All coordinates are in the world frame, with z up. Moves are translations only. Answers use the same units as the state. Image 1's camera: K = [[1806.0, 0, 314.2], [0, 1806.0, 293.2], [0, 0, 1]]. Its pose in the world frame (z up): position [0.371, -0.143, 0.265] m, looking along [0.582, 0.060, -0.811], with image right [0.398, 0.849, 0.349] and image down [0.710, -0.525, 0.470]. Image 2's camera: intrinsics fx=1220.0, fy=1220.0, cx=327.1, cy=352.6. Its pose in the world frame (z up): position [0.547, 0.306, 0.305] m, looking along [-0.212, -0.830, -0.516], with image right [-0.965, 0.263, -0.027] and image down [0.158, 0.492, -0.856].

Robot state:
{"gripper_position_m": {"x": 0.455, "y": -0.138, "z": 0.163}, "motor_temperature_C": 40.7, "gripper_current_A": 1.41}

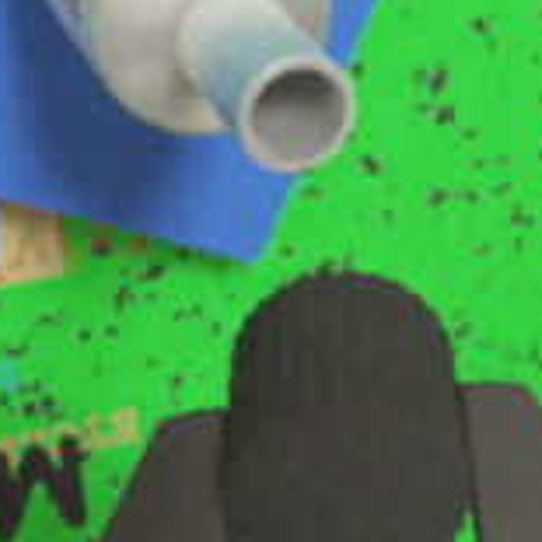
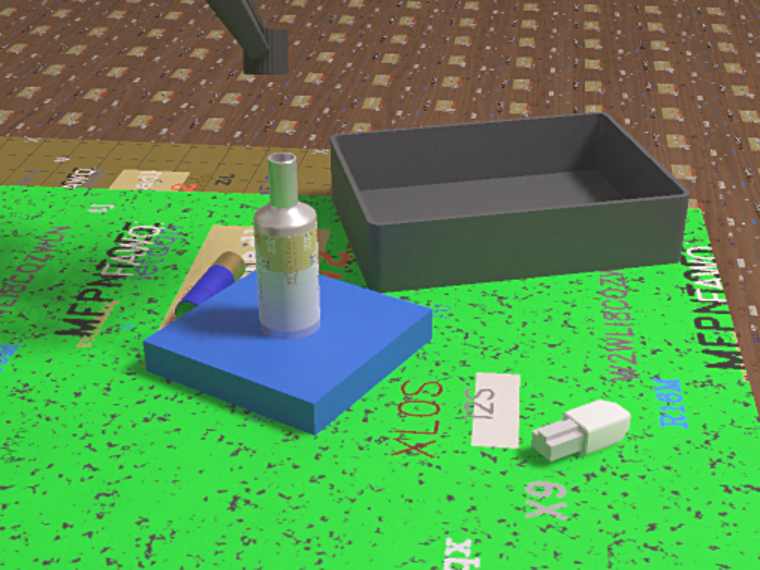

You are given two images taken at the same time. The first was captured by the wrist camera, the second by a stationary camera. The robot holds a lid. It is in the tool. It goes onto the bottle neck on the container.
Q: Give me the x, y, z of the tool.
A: {"x": 0.455, "y": -0.138, "z": 0.163}
